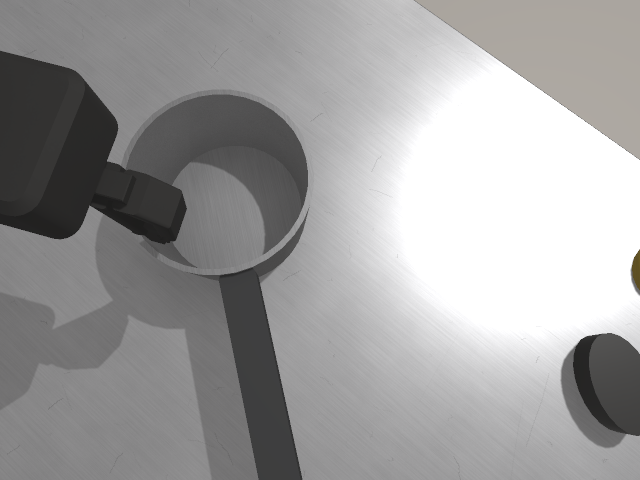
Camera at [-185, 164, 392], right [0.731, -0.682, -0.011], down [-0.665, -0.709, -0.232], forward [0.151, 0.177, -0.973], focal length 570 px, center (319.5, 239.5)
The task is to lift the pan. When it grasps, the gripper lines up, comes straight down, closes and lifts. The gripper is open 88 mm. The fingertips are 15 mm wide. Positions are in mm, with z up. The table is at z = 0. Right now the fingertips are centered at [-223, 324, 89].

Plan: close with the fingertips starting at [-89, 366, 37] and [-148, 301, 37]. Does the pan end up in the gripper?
Yes.
